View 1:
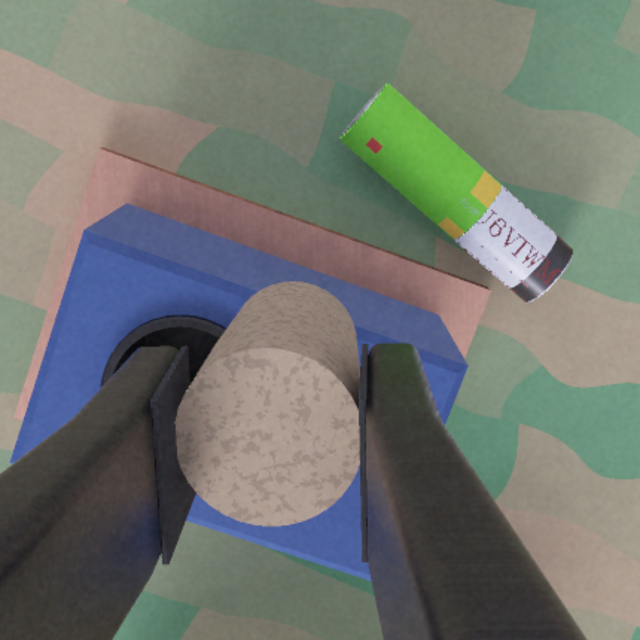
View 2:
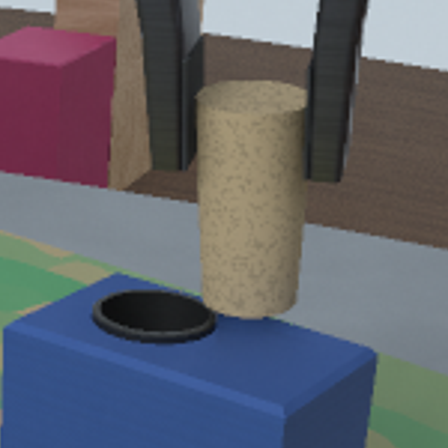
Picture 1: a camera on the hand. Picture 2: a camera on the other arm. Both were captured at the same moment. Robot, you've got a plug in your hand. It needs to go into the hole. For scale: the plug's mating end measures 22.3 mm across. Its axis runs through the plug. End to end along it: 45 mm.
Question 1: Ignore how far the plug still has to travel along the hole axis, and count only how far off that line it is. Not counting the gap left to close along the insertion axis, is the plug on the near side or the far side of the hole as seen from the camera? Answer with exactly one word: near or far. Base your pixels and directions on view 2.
far

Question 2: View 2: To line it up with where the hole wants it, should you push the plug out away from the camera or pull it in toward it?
Pull in

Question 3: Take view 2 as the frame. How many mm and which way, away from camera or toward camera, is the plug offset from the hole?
6.2 mm away from the camera.

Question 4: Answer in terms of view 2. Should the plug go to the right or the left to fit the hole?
It should go to the left.

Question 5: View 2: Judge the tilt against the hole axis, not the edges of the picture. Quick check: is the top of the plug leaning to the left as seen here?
Yes.

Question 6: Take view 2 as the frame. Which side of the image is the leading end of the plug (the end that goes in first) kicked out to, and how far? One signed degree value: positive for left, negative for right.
-4.0°

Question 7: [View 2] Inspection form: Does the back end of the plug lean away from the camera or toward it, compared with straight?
The back end leans 3.3° toward the camera.
